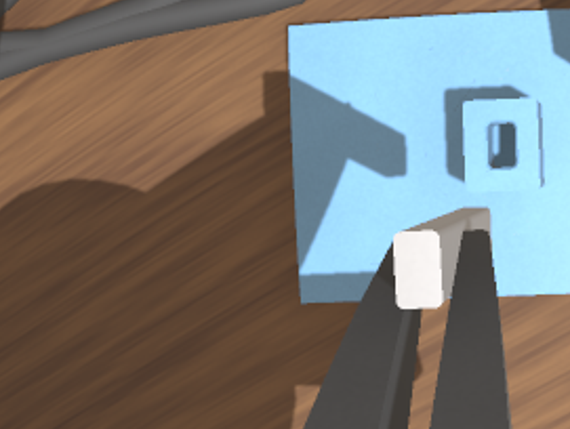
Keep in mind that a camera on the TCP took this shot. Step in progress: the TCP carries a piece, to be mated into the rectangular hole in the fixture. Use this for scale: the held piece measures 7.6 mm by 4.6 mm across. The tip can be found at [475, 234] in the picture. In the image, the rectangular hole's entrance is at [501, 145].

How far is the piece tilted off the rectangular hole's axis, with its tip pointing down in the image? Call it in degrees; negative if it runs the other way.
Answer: 0.0

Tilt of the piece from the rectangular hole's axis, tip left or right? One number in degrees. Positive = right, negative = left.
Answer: 0.0

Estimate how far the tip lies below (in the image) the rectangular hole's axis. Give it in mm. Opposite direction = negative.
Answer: 12.7

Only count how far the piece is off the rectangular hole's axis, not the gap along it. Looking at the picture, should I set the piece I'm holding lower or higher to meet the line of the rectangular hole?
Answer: higher
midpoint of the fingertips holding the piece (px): [445, 243]
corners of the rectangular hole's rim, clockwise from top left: [486, 123], [514, 122], [516, 167], [488, 168]
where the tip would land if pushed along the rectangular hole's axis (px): [500, 218]
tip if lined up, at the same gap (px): [475, 143]
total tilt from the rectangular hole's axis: 0.0°
